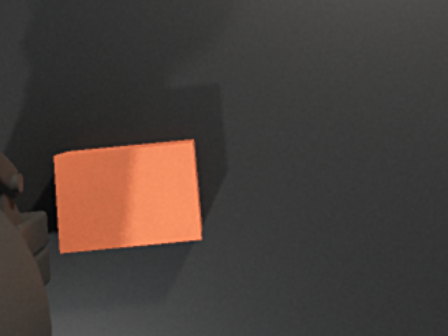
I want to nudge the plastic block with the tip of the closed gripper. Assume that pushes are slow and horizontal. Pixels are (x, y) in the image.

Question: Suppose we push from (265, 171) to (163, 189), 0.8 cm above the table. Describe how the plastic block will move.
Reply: It slides along with almost no turn.
